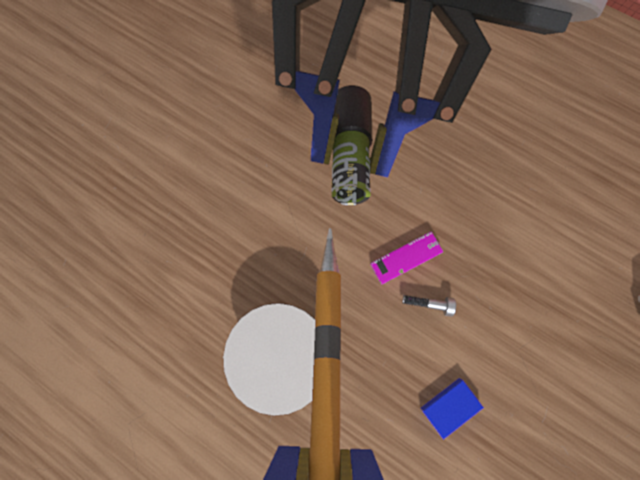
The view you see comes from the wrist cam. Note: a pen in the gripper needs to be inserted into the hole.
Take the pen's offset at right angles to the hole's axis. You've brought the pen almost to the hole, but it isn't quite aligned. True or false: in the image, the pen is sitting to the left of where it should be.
True
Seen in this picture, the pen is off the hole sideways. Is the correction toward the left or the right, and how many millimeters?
Toward the right, 7 mm
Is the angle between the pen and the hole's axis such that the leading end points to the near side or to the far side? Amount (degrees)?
far side, 5°
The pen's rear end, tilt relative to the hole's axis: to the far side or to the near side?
near side
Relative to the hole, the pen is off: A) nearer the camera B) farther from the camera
A
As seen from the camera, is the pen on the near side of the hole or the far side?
near
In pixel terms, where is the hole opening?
(350, 195)
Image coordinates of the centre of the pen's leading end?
(330, 229)
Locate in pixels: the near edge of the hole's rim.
(351, 186)
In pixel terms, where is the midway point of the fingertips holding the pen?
(324, 472)
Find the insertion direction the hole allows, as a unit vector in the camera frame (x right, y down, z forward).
[0.04, -0.91, 0.42]
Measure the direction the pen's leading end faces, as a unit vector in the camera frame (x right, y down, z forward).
[0.03, -0.86, 0.50]
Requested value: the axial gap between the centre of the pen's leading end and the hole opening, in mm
28 mm
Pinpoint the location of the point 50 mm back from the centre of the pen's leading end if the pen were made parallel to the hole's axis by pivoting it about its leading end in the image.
(325, 394)
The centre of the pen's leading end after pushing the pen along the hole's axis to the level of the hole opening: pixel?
(332, 158)
